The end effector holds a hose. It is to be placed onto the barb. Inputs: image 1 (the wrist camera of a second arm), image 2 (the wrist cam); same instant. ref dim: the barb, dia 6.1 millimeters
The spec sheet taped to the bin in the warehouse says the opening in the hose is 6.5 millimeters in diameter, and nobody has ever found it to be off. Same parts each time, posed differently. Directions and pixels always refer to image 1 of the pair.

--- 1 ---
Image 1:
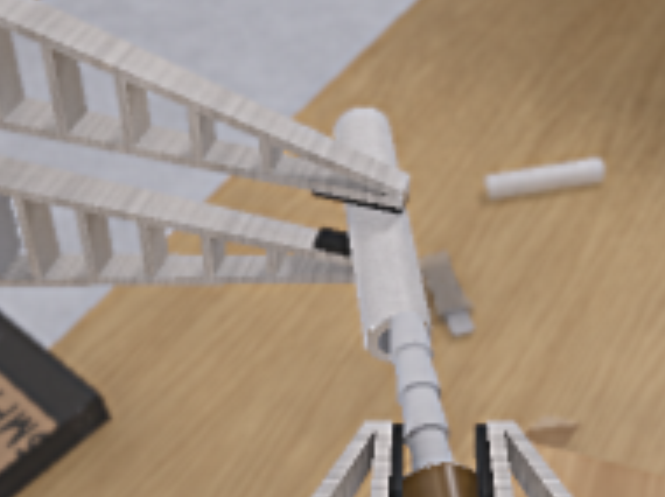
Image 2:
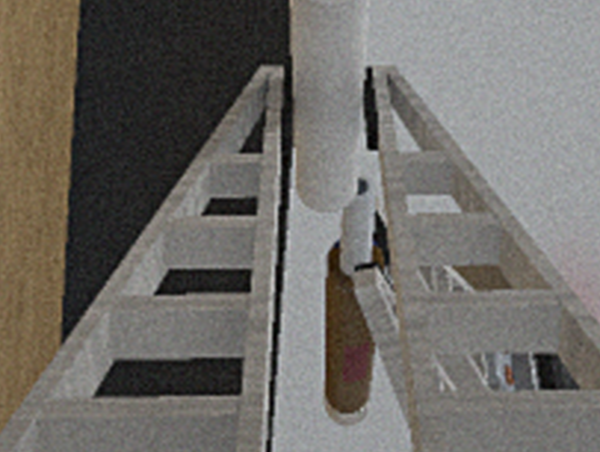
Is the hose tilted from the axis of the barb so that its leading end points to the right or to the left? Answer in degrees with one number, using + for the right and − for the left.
0
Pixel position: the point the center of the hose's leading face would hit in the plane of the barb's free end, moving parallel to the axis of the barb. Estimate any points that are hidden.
[400, 347]
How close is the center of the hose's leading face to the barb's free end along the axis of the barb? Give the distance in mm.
1.4 mm

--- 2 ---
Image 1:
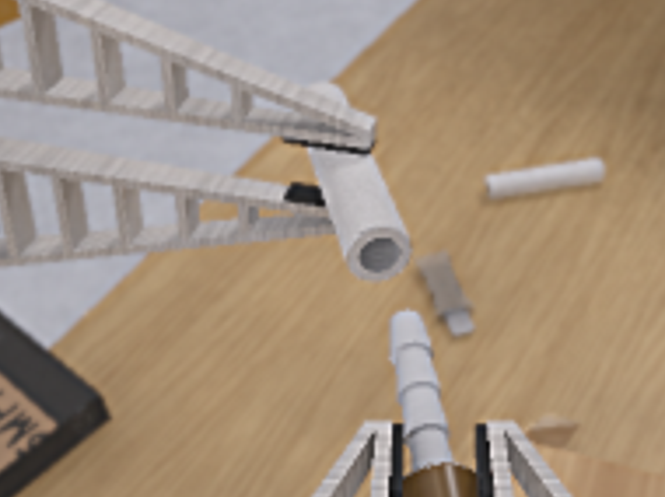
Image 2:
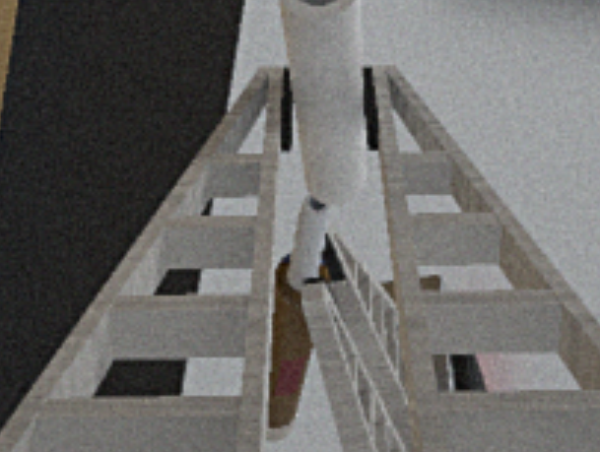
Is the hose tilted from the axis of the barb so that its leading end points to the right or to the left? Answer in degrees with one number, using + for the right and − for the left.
7
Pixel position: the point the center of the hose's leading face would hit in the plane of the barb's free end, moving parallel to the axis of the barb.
[390, 315]
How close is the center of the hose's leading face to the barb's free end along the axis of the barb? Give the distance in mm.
12.6 mm

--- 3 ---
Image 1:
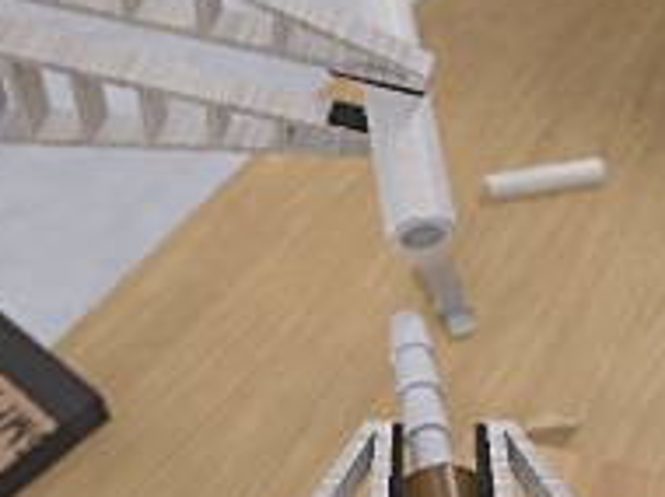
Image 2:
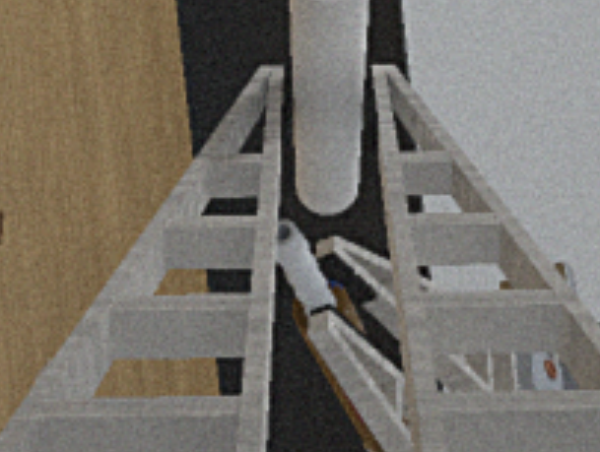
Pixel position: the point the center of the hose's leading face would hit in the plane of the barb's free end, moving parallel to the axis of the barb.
[431, 273]
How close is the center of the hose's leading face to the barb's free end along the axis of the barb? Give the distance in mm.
7.4 mm

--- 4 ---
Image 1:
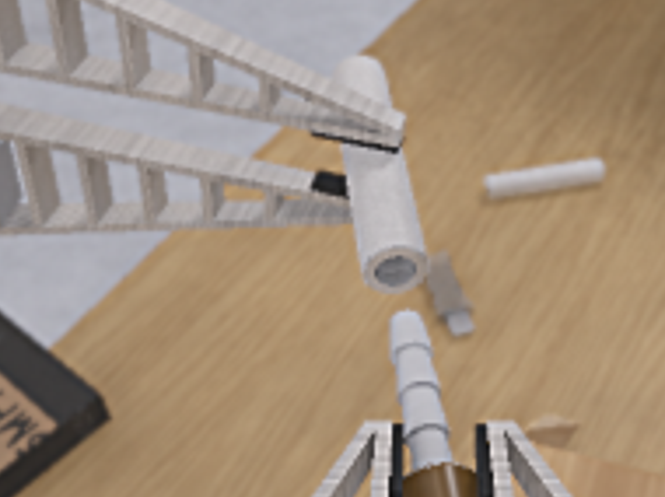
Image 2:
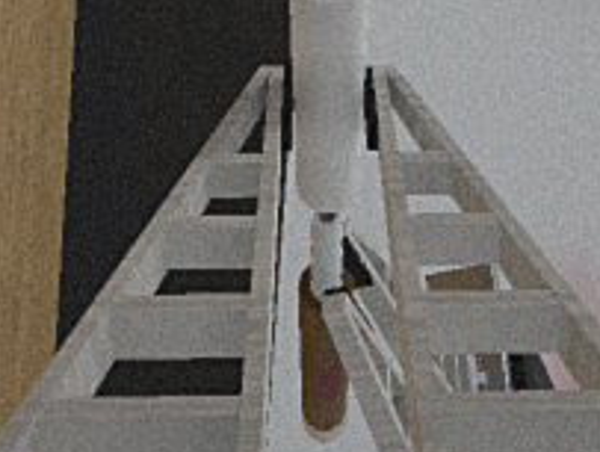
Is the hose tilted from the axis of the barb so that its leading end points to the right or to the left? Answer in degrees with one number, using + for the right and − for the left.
0
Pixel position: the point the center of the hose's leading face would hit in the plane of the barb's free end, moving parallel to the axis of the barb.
[405, 321]
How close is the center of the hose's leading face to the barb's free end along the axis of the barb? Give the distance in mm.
10.5 mm

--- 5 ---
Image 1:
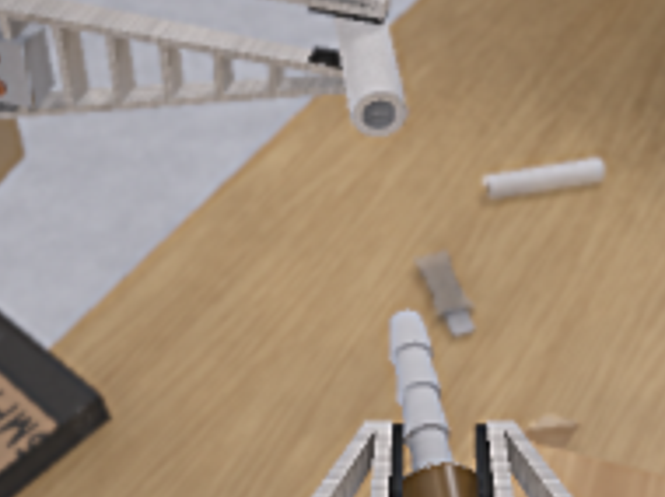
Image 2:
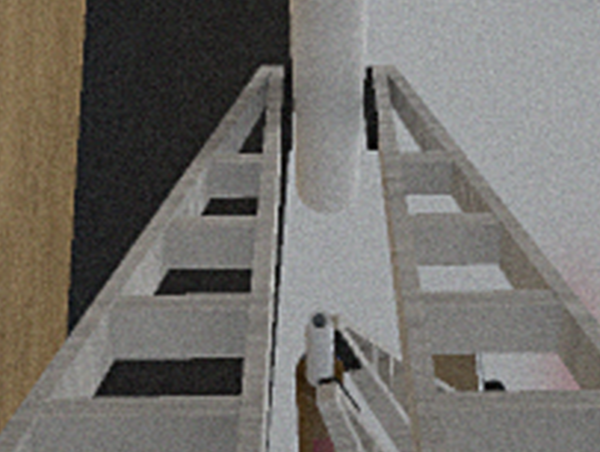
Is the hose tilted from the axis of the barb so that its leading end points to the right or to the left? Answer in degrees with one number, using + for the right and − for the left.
0
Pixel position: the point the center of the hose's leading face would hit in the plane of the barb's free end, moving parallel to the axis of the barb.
[419, 314]
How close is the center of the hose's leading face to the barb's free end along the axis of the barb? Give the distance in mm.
49.7 mm
